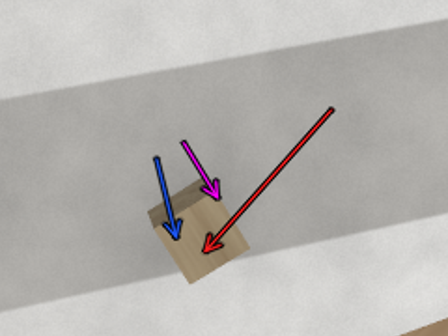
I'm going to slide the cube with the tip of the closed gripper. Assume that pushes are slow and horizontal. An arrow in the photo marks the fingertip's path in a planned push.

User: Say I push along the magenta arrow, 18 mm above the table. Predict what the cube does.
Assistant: It slides, and turns clockwise by about 30° (seen from above).
